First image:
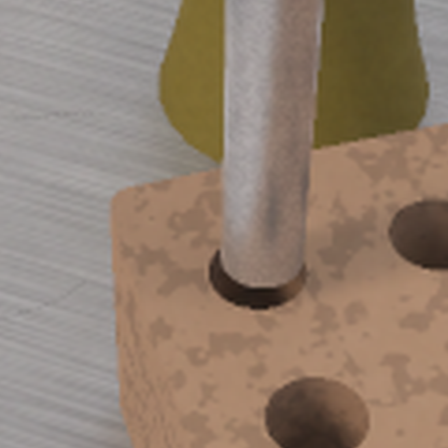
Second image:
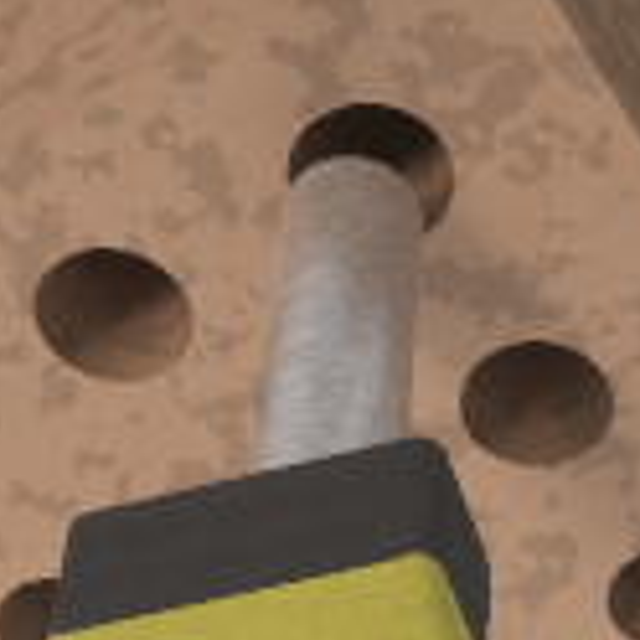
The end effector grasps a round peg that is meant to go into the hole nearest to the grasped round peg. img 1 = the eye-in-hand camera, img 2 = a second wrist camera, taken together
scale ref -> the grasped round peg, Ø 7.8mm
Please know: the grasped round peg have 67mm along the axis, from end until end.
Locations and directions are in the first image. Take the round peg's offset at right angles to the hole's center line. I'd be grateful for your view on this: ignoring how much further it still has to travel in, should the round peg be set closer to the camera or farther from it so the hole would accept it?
farther
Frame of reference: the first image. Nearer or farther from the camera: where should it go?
farther
